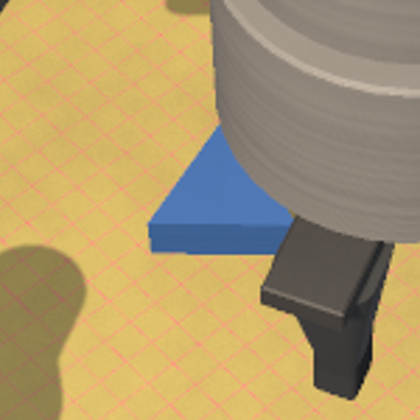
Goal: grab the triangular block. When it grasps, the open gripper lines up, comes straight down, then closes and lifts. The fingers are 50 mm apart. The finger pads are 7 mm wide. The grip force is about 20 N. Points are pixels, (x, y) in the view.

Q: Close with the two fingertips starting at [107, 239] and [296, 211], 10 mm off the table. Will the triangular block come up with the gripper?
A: Yes
